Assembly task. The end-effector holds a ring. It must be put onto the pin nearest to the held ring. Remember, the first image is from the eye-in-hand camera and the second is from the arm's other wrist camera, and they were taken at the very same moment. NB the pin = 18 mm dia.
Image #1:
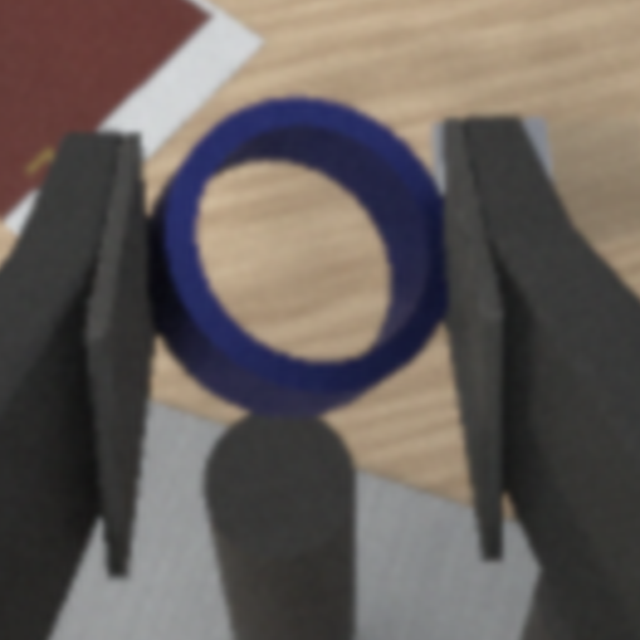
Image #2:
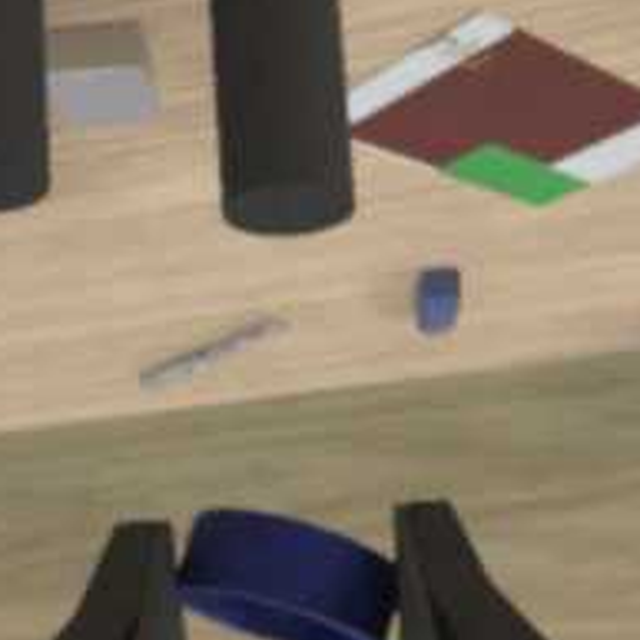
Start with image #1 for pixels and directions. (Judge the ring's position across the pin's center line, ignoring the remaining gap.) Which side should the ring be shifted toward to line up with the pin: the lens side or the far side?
the lens side
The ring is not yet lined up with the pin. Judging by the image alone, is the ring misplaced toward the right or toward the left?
Toward the right
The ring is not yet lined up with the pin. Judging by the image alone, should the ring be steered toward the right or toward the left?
Toward the left
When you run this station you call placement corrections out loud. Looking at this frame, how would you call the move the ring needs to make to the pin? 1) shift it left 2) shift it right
1
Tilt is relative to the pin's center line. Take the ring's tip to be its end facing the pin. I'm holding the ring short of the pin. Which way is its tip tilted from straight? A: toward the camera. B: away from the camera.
B
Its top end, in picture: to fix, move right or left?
left
